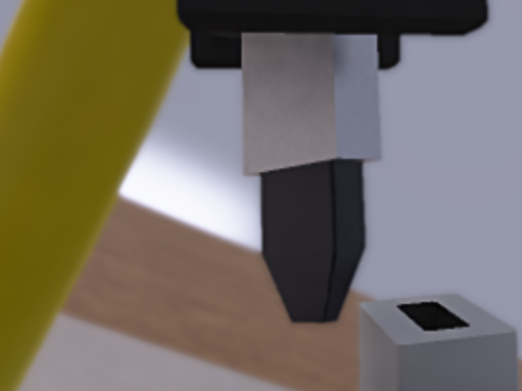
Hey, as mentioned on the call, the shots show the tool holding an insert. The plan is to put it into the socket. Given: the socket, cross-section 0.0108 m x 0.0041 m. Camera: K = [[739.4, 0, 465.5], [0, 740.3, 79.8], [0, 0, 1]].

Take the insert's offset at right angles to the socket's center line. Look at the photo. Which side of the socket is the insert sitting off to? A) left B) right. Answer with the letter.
A
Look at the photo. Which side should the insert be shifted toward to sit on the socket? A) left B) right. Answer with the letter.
B
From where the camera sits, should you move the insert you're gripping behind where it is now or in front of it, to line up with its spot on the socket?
Behind
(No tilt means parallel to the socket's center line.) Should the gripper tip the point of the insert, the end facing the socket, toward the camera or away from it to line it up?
Away from it
